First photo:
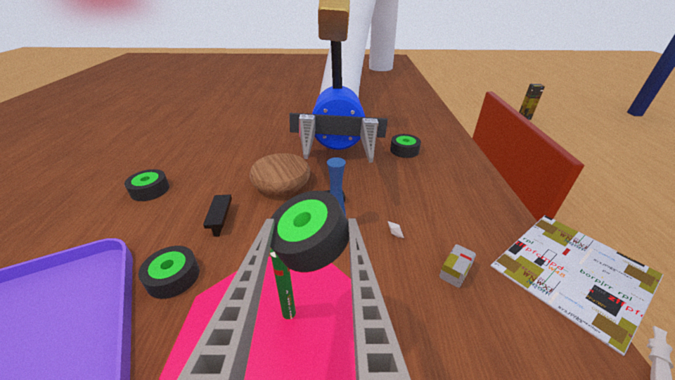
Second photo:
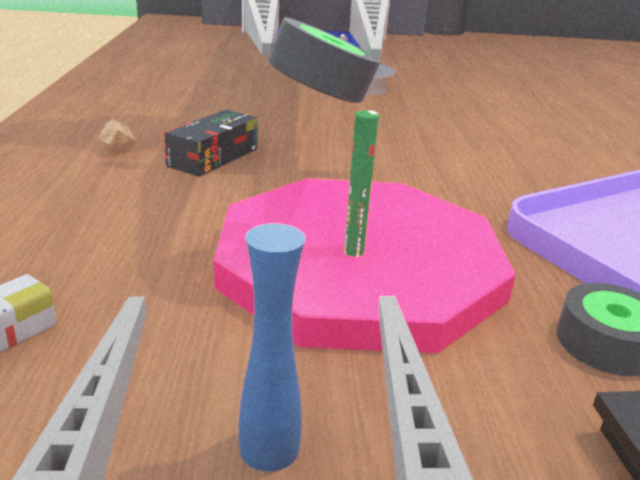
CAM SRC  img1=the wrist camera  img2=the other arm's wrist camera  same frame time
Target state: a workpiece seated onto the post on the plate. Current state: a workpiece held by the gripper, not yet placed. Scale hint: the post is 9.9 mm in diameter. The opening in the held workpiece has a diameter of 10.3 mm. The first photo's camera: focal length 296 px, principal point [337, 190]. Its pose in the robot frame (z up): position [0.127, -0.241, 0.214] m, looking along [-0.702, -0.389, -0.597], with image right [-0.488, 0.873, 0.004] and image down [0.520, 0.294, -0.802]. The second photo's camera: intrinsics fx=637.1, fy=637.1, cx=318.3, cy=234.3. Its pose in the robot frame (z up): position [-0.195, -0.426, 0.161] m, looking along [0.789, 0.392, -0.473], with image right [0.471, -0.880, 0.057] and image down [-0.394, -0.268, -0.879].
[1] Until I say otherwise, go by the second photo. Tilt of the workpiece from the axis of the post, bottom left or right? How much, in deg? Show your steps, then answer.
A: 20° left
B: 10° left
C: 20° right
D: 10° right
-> Bottom at [315, 81]
10 mm back along its center line: [325, 57]
If it were straight, that would be at [316, 56]
The difference has a component of 8.4 px right
At about 2.5 px/mm, that's 8.4 / 2.5 = 3.4 mm
Its upper end leans asin(3.4 / 10) = 20° that way, so its bottom points left
Answer: A
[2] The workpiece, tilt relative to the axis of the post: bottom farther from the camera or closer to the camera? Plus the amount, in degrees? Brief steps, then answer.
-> Bottom at [315, 81]
10 mm back along its center line: [325, 57]
If it were straight, that would be at [316, 56]
The difference has a component of 0.6 px farther from the camera
At about 0.58 px/mm, that's 0.6 / 0.58 = 1.0 mm
Its upper end leans asin(1.0 / 10) = 6° that way, so its bottom points closer to the camera
Answer: 6° closer
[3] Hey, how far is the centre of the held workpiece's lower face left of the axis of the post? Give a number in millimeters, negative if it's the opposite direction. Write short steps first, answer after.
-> Bottom at [315, 81], post at [367, 114]
Gap along the axis ≈ 11.9 mm
Pushed straight on, it lands at [313, 109]
Its miss has a component of 53.5 px left
Scale that way ≈ 2.42 px/mm
Offset = 53.5 / 2.42 = 22.1 mm
Answer: 22.1
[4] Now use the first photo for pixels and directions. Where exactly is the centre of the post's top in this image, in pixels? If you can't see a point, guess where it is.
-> [278, 250]
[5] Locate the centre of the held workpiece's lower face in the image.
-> [315, 239]
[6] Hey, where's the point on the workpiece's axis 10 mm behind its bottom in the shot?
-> [307, 228]
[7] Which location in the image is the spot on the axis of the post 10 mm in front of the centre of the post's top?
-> [276, 238]
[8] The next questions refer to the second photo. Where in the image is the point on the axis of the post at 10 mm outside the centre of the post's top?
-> [369, 90]
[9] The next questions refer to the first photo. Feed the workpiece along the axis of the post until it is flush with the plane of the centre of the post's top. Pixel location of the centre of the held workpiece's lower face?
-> [316, 254]
